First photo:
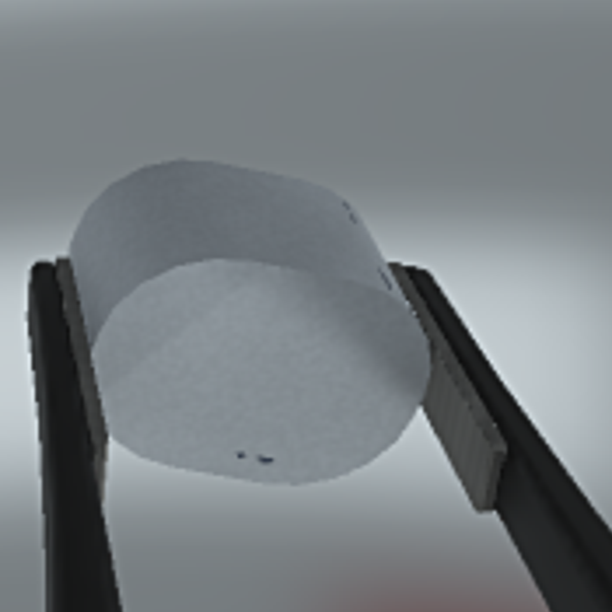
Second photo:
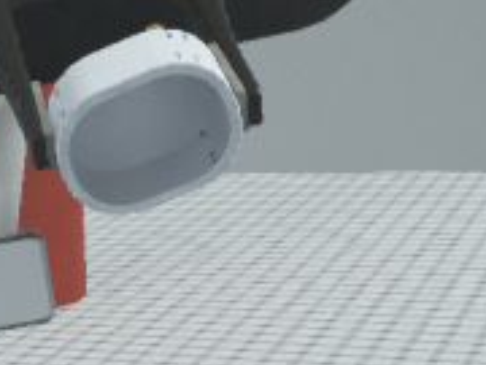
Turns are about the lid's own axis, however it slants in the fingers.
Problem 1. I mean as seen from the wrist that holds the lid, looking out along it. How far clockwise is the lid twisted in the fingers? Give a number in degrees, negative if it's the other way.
12
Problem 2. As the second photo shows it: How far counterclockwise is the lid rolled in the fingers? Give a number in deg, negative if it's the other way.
12
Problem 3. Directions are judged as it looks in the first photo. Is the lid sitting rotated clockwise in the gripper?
Yes
